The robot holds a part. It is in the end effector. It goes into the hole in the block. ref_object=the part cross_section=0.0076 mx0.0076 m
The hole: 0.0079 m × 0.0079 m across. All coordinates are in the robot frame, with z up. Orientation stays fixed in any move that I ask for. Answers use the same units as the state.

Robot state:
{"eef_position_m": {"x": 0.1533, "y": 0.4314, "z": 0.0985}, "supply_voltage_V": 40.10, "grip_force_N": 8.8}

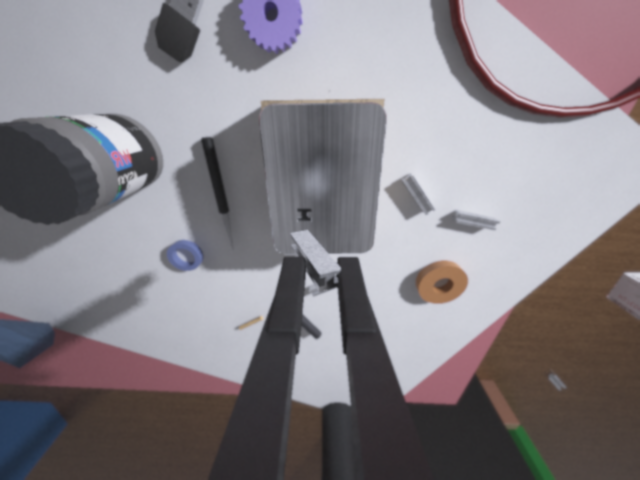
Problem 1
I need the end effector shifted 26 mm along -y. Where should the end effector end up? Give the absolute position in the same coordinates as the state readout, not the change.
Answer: {"x": 0.1533, "y": 0.4054, "z": 0.0985}
